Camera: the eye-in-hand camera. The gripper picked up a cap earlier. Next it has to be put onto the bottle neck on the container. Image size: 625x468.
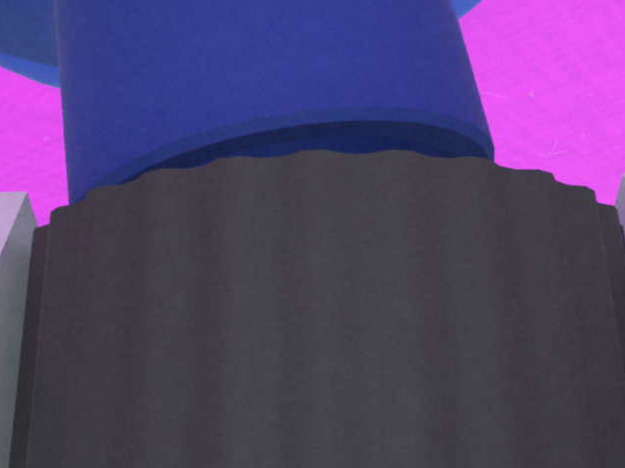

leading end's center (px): (326, 257)
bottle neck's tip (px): (288, 210)
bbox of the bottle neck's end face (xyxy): [80, 120, 488, 274]
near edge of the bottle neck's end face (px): (270, 129)
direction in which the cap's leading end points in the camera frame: [-0.03, -0.91, 0.42]
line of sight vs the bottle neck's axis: 71°
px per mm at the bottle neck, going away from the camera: 4.7
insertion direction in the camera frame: [-0.18, -0.89, 0.42]
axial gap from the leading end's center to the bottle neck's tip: 4.8 mm
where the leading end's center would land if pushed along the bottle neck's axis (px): (313, 186)
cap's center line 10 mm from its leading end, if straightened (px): (357, 421)
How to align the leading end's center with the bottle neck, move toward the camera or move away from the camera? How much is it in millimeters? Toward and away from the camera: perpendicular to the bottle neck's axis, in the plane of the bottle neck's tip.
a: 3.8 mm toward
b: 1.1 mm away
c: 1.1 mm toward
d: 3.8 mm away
d
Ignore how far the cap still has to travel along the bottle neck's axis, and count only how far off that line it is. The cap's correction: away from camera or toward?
Away from the camera.
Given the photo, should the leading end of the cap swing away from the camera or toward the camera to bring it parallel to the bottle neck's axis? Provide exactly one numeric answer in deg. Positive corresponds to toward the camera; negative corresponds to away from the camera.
0
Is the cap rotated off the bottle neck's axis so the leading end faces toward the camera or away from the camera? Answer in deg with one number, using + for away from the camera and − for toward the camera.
0
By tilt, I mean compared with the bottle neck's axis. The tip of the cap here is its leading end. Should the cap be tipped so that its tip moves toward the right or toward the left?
Its tip should move toward the left.
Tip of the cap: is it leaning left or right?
Right.
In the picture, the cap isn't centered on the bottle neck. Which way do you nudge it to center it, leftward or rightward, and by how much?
Leftward, 1.9 mm
